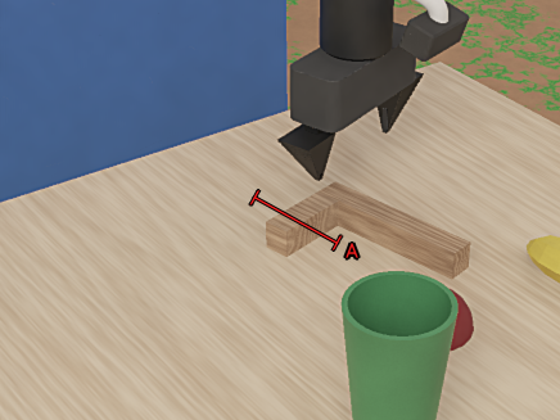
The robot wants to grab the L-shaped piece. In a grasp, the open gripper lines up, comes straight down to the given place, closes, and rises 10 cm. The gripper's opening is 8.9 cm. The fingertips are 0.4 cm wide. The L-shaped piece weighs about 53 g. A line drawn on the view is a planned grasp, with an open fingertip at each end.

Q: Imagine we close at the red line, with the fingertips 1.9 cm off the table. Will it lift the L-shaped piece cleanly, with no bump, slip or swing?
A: Yes.
